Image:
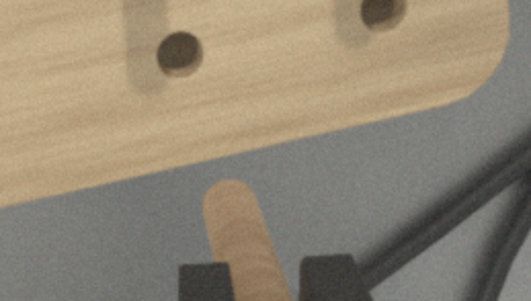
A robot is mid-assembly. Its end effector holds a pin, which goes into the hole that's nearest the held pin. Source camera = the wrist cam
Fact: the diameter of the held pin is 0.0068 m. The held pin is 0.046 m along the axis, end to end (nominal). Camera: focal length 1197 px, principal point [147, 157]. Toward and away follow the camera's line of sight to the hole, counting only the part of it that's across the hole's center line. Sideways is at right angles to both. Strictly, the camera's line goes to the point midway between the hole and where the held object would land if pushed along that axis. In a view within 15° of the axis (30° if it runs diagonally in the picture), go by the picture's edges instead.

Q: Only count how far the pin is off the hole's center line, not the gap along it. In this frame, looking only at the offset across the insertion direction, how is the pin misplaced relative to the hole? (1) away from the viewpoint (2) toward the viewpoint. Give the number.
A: 1

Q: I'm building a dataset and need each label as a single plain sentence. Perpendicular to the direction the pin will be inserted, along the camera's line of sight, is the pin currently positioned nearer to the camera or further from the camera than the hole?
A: It is positioned further from the camera.

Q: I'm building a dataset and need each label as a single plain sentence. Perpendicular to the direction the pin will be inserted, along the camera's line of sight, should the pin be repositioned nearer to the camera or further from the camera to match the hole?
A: It should be repositioned nearer to the camera.

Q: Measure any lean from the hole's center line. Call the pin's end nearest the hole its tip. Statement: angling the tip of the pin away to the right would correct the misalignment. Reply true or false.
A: false
